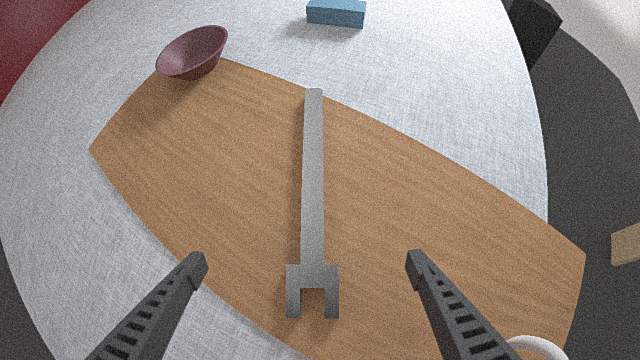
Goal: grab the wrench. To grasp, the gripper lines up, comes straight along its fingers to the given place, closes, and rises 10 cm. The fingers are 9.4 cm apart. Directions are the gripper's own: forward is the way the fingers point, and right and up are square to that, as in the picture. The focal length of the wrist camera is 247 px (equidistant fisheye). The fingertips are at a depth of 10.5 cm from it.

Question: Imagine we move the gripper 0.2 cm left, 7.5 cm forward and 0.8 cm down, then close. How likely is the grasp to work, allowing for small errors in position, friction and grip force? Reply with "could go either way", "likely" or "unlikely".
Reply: unlikely

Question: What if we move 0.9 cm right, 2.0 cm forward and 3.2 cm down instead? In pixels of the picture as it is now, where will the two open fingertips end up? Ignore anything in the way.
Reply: (246, 279) and (402, 276)

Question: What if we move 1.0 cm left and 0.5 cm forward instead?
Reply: (193, 252) and (382, 253)
